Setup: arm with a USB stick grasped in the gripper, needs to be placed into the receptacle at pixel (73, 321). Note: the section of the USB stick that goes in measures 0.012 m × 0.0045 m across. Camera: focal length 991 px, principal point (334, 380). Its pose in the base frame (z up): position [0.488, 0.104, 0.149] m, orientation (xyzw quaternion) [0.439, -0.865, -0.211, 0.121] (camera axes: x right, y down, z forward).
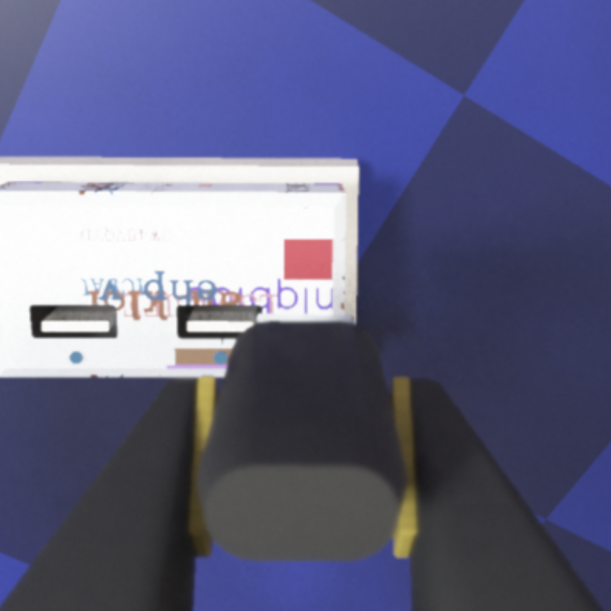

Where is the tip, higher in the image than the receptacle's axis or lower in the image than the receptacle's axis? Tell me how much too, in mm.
Higher, 3.6 mm
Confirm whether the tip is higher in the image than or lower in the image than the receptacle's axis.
Higher
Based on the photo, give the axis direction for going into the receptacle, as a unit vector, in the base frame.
[-0.15, 0.11, -0.98]
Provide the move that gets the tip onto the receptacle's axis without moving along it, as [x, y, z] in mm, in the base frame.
[17.1, 29.4, 0.7]
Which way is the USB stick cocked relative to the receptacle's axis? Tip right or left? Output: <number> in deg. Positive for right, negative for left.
0
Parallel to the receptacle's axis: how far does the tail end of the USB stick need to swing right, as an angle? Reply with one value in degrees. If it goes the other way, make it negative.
0
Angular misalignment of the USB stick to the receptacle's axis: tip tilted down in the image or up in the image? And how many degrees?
Up, 1°
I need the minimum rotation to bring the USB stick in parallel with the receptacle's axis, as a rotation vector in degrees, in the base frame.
[1, 0, 0]
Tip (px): (305, 331)
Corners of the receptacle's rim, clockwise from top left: (28, 304), (116, 304), (118, 339), (31, 338)
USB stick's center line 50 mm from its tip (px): (302, 497)
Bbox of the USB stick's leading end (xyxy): [258, 313, 353, 348]
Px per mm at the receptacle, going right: 6.9
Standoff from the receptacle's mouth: 20.3 mm
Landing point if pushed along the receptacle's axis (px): (305, 296)
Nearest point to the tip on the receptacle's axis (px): (37, 360)
